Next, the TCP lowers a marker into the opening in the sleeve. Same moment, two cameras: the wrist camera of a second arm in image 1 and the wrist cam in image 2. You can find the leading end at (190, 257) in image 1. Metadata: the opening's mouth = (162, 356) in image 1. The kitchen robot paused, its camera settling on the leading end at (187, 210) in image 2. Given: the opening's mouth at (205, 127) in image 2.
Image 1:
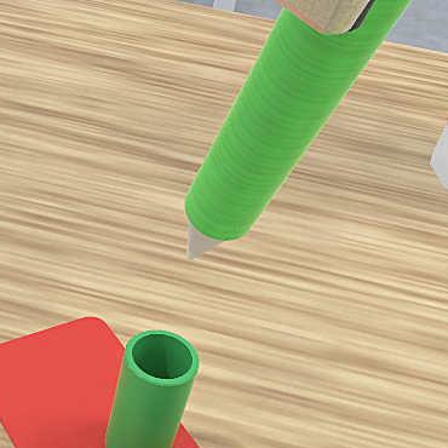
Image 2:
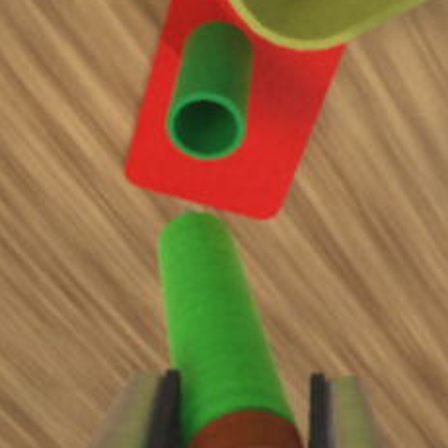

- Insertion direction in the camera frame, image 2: [0.07, -0.48, 0.87]
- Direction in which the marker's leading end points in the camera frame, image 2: [-0.12, -0.21, 0.97]
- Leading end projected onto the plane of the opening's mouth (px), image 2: (202, 128)
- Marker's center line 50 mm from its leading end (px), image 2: (210, 312)
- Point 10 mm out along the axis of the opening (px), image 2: (201, 149)
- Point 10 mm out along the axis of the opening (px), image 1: (169, 330)

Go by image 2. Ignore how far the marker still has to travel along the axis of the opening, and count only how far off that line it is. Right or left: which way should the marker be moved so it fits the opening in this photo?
right

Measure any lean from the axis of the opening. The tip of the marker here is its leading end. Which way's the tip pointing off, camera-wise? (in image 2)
Away from the camera.

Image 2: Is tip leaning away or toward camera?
away
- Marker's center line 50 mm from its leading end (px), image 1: (273, 120)
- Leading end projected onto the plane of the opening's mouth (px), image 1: (163, 353)

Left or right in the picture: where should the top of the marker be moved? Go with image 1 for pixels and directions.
Left

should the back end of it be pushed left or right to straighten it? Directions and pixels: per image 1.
left
